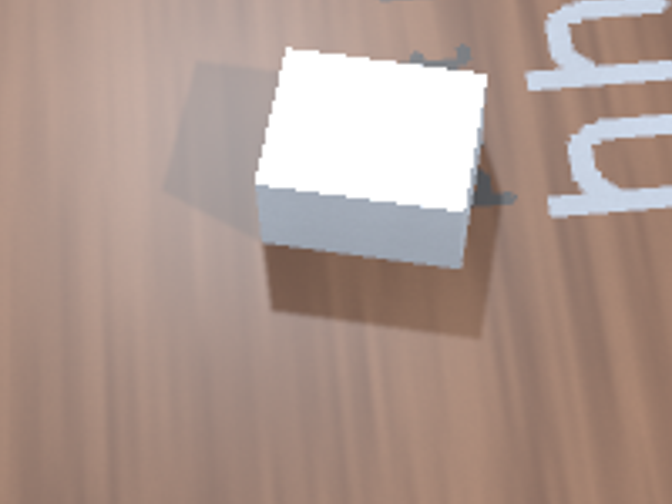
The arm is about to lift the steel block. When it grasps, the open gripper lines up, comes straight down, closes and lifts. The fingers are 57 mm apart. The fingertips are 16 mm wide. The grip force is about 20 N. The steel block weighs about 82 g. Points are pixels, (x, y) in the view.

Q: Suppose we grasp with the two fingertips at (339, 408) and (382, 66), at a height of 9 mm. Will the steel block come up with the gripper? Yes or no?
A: Yes
